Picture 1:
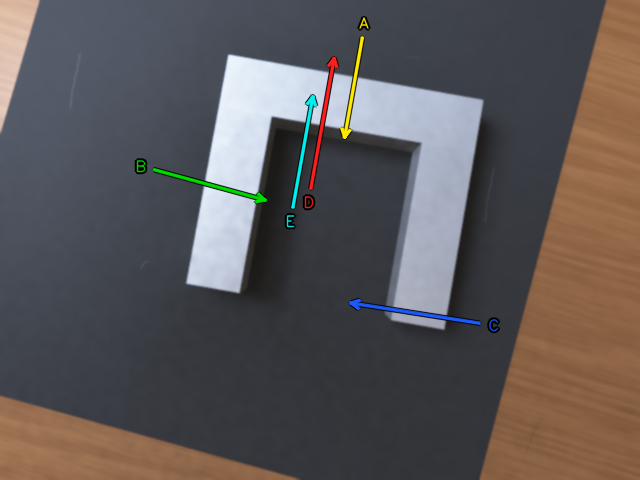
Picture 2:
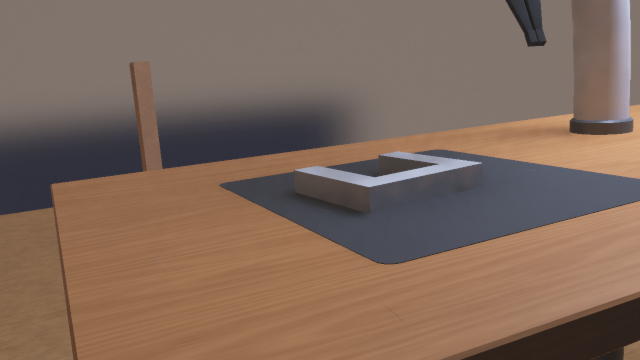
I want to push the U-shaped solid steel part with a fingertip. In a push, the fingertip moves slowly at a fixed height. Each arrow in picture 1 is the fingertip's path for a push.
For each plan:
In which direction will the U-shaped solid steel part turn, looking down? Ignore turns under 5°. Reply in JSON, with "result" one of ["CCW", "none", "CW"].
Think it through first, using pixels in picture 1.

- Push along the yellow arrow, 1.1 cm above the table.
Center of mass: (338, 173)
Path: (362, 37) to (344, 137)
The line of the push goes through the center of mass.
That leaves almost no lever to turn it.
Answer: {"result": "none"}
